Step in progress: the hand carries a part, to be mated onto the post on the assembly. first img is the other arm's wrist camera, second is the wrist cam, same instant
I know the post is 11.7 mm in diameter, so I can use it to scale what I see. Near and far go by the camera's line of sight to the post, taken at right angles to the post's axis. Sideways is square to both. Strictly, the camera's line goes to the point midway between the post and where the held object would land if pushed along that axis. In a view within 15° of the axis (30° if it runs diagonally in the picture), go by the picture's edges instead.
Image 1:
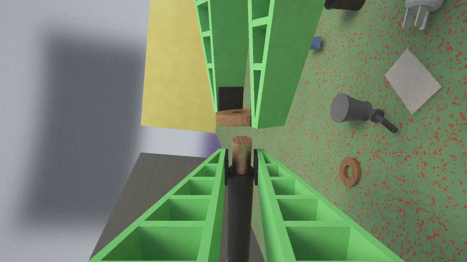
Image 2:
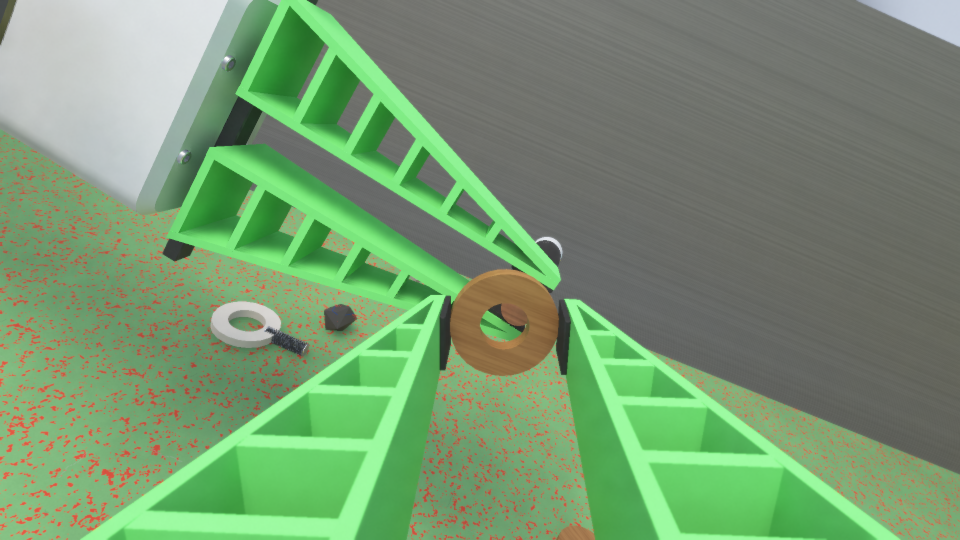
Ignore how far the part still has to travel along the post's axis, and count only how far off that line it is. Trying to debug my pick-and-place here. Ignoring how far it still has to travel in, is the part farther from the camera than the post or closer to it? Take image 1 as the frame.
Closer
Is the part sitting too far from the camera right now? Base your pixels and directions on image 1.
No
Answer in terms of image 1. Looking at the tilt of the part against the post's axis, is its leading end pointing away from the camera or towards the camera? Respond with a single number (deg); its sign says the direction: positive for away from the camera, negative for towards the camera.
-14.5
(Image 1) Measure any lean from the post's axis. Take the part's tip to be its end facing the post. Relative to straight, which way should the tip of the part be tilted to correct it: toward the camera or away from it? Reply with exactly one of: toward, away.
away
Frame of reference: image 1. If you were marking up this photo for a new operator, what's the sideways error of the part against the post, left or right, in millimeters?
Right, 1.5 mm
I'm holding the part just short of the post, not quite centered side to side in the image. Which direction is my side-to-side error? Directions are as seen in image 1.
Rightward.
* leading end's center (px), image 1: (245, 121)
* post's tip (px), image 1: (242, 140)
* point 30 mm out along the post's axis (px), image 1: (243, 91)
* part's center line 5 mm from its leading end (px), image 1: (245, 112)
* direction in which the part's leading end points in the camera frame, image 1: [0.04, 0.99, 0.17]
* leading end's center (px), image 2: (503, 319)
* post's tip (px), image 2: (517, 309)
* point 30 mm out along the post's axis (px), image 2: (503, 338)
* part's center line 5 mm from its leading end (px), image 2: (504, 325)
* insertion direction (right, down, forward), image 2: [0.19, -0.19, 0.96]
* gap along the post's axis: 13.1 mm
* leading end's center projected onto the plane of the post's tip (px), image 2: (509, 308)
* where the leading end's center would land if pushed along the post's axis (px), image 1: (244, 142)
